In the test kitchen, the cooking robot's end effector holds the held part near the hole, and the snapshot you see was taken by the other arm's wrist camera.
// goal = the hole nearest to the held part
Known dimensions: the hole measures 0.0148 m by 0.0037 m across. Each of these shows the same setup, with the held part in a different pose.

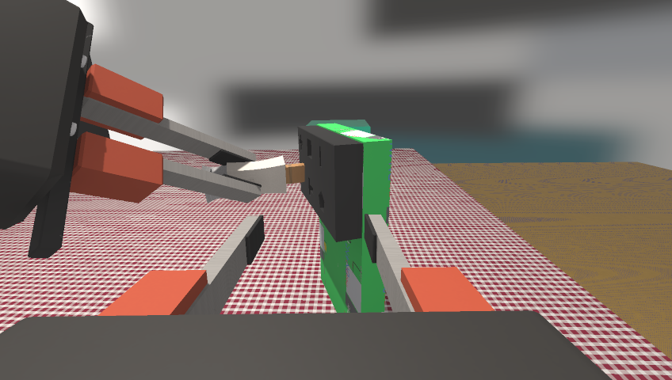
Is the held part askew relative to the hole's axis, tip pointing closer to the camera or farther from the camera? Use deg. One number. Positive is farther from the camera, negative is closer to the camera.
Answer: -2
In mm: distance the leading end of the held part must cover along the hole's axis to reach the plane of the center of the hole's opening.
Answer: 11.8 mm

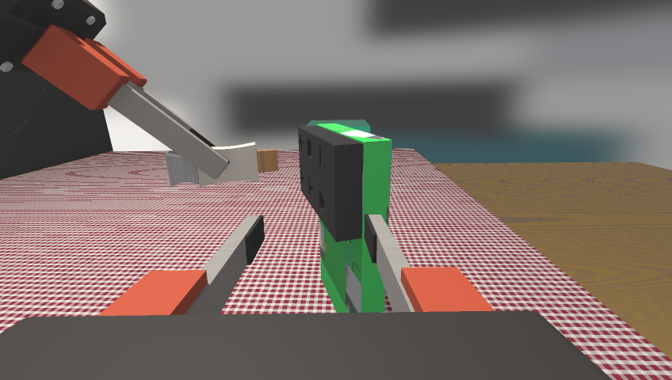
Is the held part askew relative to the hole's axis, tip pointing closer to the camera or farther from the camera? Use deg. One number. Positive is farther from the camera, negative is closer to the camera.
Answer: 0
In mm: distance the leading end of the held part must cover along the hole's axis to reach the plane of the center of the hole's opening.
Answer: 29.6 mm

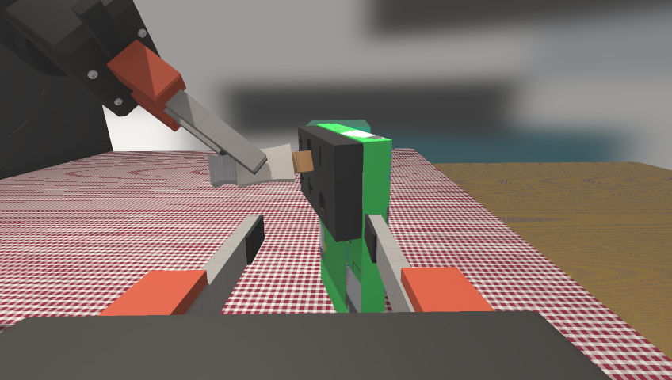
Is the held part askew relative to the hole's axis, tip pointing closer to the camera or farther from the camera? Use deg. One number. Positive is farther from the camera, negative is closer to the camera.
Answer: -4
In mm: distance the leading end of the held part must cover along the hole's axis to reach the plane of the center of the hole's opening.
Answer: 6.6 mm

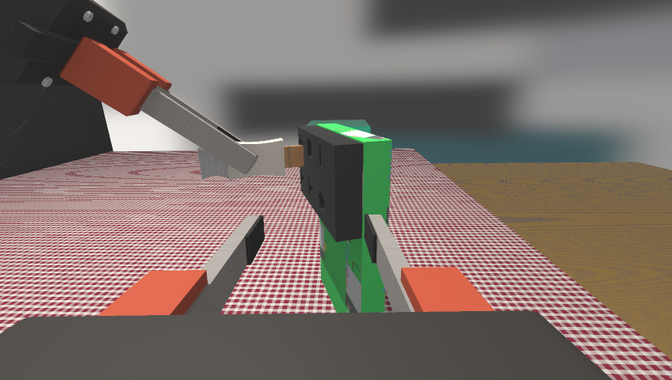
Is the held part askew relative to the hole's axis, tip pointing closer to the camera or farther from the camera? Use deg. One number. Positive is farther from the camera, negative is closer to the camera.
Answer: -1
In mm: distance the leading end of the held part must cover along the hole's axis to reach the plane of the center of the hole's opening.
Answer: 11.9 mm

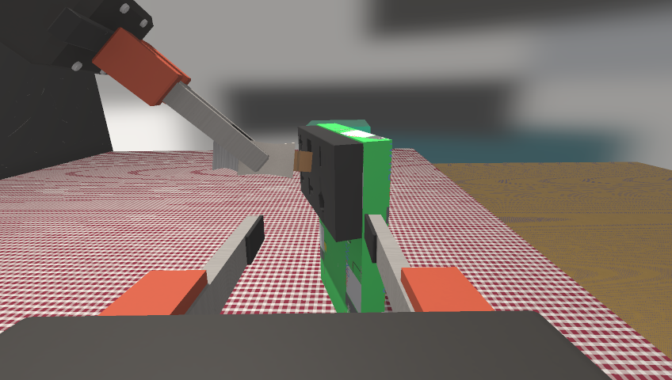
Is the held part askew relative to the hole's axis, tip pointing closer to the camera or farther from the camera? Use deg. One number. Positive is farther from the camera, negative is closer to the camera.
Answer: +2
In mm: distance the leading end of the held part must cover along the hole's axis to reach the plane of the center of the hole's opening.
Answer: 5.1 mm

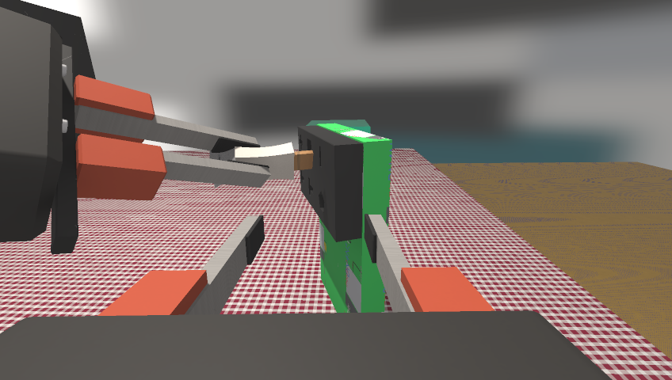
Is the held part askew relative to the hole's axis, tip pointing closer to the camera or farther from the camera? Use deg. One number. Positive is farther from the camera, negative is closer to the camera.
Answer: -2
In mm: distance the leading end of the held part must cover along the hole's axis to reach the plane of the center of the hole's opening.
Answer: 5.9 mm

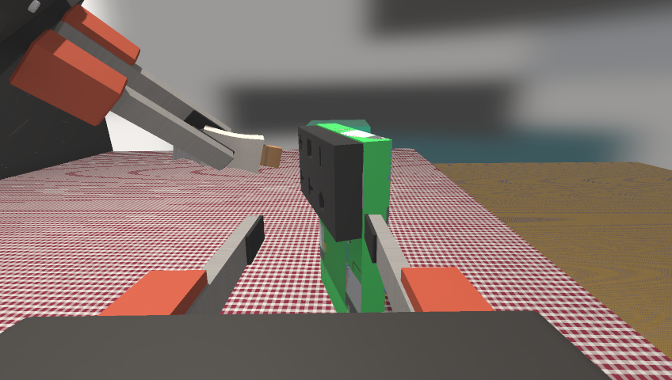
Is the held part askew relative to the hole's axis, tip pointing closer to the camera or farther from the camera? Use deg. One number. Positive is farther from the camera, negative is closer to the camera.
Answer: +3
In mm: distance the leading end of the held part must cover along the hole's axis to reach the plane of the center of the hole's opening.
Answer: 26.9 mm

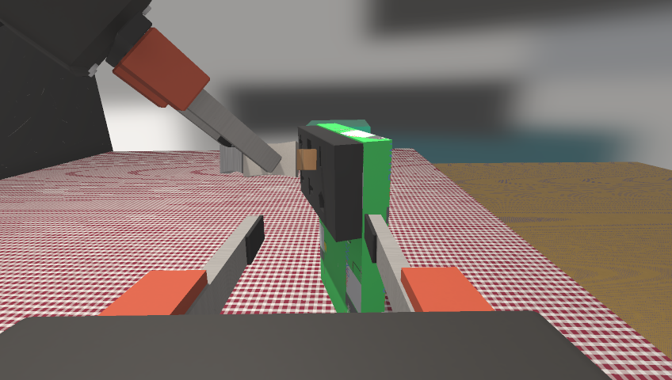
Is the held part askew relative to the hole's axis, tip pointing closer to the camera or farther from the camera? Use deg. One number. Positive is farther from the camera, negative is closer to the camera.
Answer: -21
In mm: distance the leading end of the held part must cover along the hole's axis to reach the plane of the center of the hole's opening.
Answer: 3.1 mm
